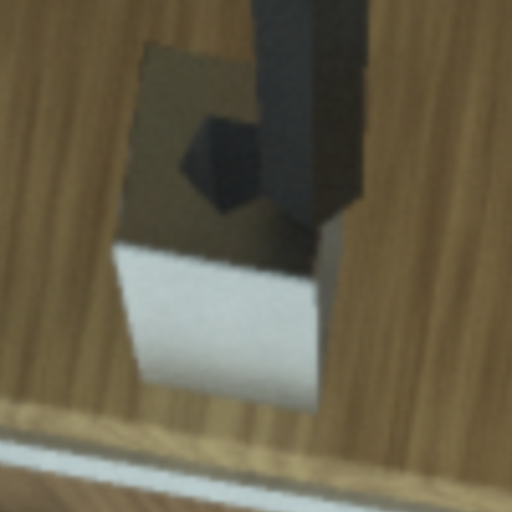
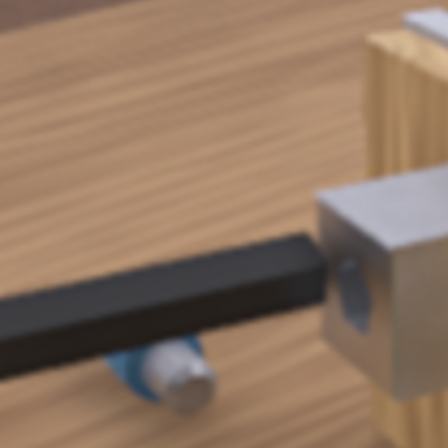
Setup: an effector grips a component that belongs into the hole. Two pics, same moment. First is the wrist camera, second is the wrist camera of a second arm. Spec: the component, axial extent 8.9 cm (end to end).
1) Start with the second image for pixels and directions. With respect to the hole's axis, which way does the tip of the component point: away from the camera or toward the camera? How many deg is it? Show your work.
If it were straight, the component would be seen about 66° from end-on
It's seen about 66° from end-on
Its rear end leans 66 - 66 = 0°
So: 0°

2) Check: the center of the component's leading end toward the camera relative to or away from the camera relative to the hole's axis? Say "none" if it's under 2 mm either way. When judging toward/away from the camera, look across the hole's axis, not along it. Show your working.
The second image: tip at [316, 268], hole at [354, 296]
The first image: tip at [312, 183], hole at [230, 162]
Let g be the gap along the axis, d the offset away from the second image's camera, and s the offset downward in the second image
s ≈ -4.9 mm
In the second image it looks 4.0 mm out along the axis: 0.91 g + 0.42 d = 4.0
In the first image it looks 8.4 mm across the axis (right is positive): 0.97 d - 0.22 s = 8.4
Solving: g = 0.9 mm, d = 7.5 mm
So: away

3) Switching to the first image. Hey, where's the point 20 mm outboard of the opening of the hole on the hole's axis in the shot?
[219, 43]

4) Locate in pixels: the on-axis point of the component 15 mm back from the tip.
[311, 97]

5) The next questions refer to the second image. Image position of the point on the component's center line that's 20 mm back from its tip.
[179, 299]

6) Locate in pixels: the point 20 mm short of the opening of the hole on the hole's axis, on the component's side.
[214, 330]

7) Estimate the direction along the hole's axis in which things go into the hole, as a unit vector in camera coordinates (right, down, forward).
[0.88, -0.23, 0.41]

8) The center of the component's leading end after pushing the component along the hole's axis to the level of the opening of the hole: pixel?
[323, 266]

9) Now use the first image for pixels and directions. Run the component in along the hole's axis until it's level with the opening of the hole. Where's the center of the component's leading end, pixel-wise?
[312, 189]
